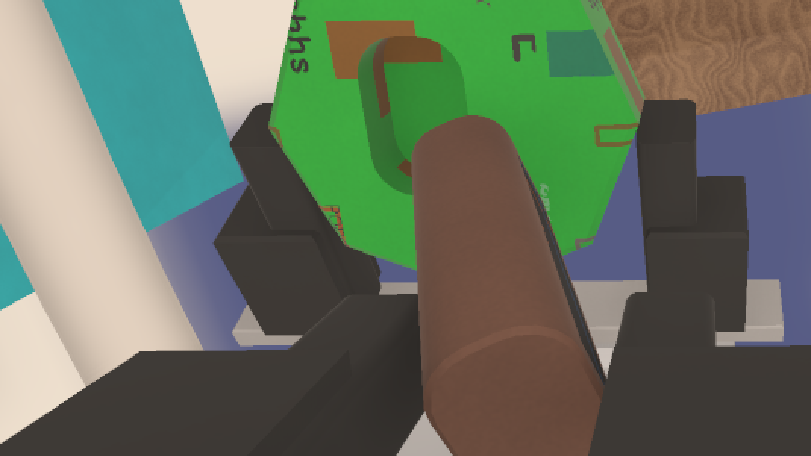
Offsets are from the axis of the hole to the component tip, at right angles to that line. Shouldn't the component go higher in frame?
Yes

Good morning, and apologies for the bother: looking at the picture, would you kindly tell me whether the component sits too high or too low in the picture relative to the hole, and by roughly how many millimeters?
Too low, by 11.3 mm

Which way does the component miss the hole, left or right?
right

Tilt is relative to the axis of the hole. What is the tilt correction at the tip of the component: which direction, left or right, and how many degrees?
Right, 18.1°

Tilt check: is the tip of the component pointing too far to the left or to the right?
left

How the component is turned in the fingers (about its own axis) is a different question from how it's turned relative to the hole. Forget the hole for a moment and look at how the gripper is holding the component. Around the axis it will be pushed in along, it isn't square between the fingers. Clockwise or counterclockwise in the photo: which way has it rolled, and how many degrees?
counterclockwise, 18.0 degrees

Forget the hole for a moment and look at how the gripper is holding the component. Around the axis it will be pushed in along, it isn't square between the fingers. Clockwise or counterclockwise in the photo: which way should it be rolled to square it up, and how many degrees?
clockwise, 18.0 degrees

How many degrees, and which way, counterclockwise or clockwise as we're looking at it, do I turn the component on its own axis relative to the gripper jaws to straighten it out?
18.0 degrees clockwise

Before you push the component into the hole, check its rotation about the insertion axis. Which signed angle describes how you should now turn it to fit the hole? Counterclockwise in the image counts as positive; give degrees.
-18.7°

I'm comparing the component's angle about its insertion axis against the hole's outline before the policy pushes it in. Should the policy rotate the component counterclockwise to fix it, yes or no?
No.

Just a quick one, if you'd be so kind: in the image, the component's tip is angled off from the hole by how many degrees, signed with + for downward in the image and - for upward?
-4.1°
